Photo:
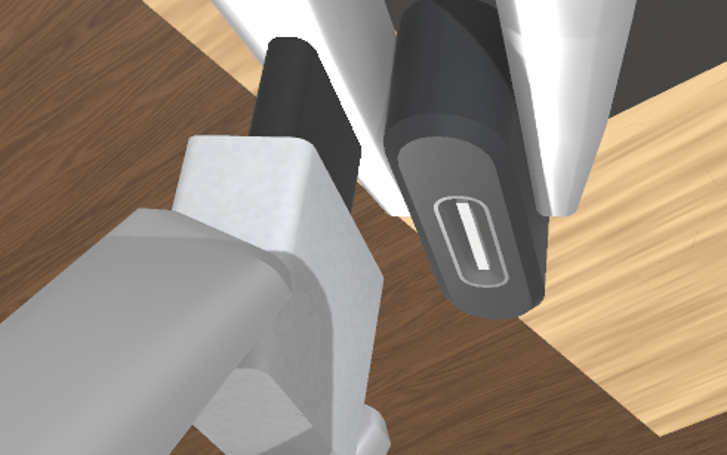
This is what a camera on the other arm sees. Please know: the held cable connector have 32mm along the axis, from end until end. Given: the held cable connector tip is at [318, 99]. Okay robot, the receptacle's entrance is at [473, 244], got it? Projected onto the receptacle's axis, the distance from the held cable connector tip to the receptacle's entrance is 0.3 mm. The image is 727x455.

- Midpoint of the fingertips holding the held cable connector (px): [291, 329]

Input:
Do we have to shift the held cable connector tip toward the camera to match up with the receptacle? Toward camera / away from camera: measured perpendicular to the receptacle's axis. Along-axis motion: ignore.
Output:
No

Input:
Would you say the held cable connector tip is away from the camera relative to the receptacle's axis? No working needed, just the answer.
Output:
No
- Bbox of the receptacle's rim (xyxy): [437, 198, 504, 284]

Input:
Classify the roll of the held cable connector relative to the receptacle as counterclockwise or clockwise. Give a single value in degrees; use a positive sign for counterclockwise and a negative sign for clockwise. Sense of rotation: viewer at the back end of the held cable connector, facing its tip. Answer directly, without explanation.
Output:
+1

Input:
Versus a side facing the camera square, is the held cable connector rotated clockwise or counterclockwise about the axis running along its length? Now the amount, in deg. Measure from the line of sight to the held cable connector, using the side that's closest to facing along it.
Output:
Counterclockwise, 24°
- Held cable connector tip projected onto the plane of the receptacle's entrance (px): [318, 96]

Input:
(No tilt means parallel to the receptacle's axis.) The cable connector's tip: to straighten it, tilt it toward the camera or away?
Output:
Away, by 2°.

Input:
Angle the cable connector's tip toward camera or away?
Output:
away

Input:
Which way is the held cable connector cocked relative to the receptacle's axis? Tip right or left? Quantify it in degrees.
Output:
Right, 2°
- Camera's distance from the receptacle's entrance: 13.4 cm
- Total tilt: 2°
